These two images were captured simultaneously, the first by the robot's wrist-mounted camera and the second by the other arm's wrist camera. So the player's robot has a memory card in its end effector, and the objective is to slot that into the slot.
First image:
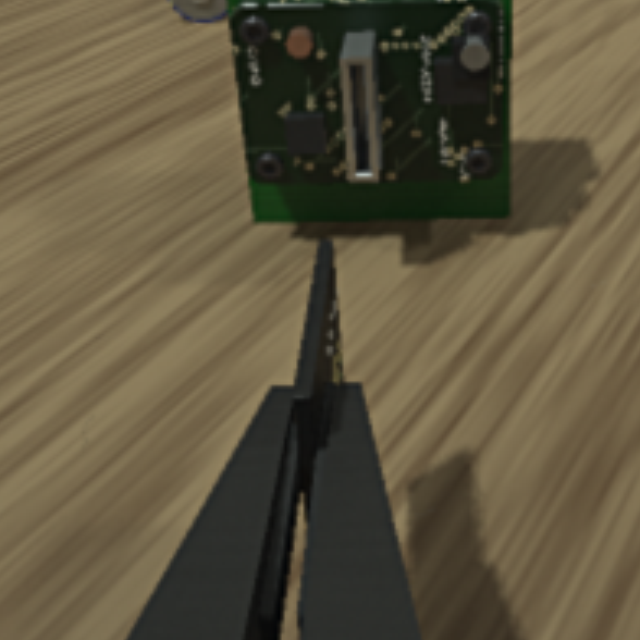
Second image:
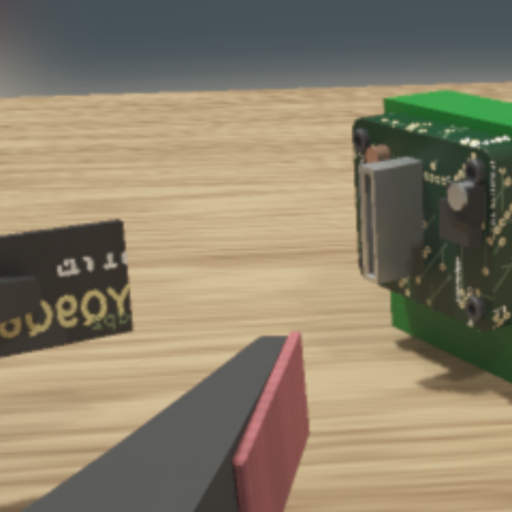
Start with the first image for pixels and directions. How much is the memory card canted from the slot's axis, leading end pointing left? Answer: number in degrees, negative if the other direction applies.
0.8
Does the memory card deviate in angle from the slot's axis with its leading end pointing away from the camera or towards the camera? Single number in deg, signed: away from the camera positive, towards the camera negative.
2.7
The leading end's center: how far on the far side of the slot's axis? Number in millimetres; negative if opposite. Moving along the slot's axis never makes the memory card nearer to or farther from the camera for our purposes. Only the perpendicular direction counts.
0.0
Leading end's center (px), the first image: [331, 311]
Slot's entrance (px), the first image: [359, 121]
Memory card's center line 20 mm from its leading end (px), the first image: [319, 407]
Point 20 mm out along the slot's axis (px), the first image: [352, 171]
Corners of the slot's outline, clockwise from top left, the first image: [349, 65], [363, 65], [370, 174], [356, 174]
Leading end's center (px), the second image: [126, 276]
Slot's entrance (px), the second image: [368, 225]
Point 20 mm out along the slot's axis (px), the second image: [295, 241]
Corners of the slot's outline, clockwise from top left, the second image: [362, 173], [369, 175], [373, 276], [367, 274]
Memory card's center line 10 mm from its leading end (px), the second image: [80, 283]
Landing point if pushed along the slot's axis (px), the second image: [368, 226]
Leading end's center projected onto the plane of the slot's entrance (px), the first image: [360, 121]
